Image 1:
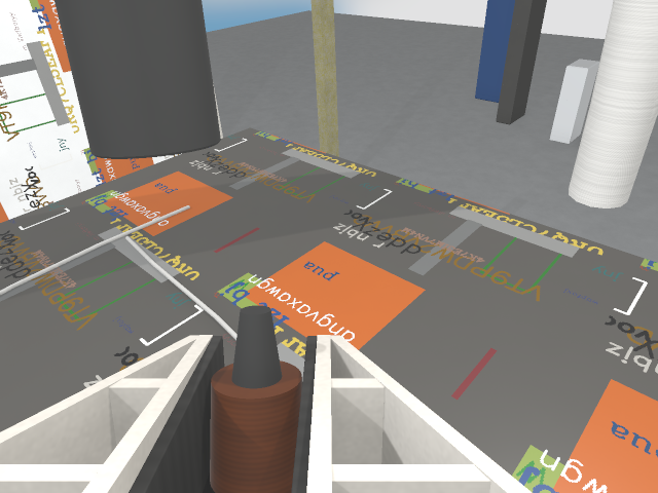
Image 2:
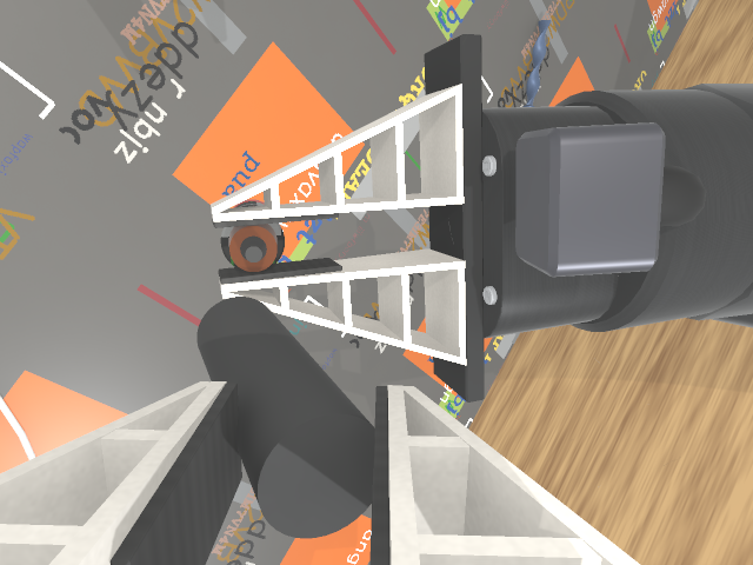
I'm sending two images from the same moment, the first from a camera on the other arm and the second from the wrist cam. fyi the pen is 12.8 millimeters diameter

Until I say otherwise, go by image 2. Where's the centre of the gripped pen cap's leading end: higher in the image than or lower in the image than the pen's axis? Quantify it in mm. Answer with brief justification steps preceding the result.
Leading end at (237, 334), pen at (253, 254)
Gap along the axis ≈ 20.2 mm
Pushed straight on, it lands at (239, 309)
Its miss has a component of 54.1 px toward the bottom of the picture
Scale that way ≈ 4.21 px/mm
Offset = 54.1 / 4.21 = 12.9 mm
=> lower, 12.9 mm
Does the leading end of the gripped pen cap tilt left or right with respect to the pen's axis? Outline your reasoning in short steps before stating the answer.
Leading end at (237, 334)
50 mm back along its center line: (321, 469)
If it were straight, that would be at (228, 466)
The difference has a component of 93.0 px right
At about 8.98 px/mm, that's 93.0 / 8.98 = 10.4 mm
Its back end leans asin(10.4 / 50) = 12° that way, so its leading end points left
=> left
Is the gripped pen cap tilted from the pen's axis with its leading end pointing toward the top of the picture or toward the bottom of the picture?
up
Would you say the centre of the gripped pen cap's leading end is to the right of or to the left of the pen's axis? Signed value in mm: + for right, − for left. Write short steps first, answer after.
Leading end at (237, 334), pen at (253, 254)
Gap along the axis ≈ 20.2 mm
Pushed straight on, it lands at (239, 309)
Its miss has a component of 16.7 px left
Scale that way ≈ 4.42 px/mm
Offset = 16.7 / 4.42 = 3.8 mm
=> -3.8
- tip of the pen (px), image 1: (255, 309)
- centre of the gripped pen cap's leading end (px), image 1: (158, 147)
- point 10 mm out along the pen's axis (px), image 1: (253, 231)
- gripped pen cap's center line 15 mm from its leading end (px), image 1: (134, 17)
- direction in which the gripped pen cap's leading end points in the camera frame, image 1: [0.06, 0.93, 0.37]
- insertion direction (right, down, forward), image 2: [-0.22, -0.20, 0.95]
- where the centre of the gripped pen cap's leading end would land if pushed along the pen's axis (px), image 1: (167, 299)
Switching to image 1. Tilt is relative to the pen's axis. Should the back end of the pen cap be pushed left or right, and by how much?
Right, 6°
